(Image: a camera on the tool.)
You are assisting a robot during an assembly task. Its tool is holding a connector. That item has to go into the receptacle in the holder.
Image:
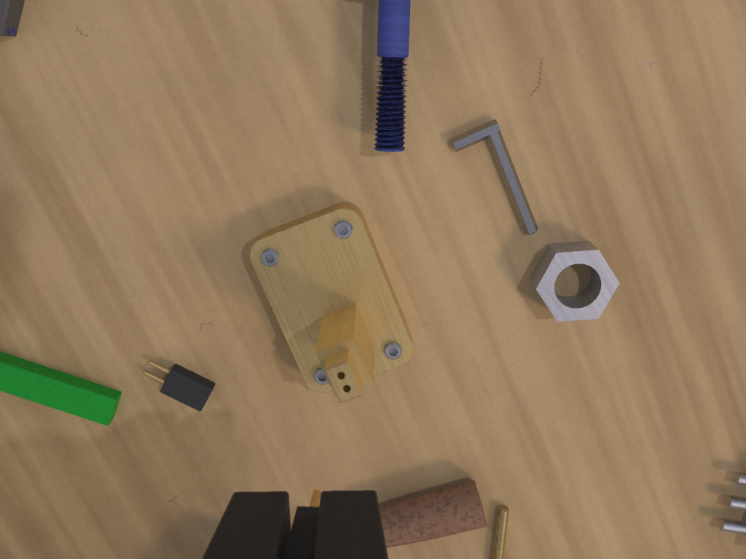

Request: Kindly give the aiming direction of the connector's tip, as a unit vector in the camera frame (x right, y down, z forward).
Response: [0.09, -0.40, 0.91]
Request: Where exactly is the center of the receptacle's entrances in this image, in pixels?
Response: [343, 382]
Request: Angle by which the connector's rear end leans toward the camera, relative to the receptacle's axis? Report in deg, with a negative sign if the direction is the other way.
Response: -8
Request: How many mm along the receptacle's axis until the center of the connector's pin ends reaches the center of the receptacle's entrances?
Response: 43 mm
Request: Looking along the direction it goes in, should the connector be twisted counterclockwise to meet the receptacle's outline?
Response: Yes.
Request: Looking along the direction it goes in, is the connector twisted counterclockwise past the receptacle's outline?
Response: No.
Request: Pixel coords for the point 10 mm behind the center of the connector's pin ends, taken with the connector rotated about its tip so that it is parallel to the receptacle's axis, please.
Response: [313, 532]
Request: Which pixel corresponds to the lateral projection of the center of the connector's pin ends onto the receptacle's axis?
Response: [334, 480]
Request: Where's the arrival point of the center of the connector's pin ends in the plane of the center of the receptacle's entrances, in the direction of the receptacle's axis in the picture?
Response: [330, 398]
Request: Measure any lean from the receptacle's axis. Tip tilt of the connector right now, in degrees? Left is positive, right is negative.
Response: -4°
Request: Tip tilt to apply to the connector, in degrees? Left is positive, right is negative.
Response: +4°
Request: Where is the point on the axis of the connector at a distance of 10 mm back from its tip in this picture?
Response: [308, 538]
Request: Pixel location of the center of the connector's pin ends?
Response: [317, 500]
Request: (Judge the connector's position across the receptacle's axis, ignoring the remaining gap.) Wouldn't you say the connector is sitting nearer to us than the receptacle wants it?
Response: No
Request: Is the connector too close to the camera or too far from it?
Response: Too far
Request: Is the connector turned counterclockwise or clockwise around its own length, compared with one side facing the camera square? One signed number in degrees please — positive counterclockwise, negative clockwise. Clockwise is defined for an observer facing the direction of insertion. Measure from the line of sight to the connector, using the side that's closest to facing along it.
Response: 13
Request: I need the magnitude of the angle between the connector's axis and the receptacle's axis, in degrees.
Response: 9°
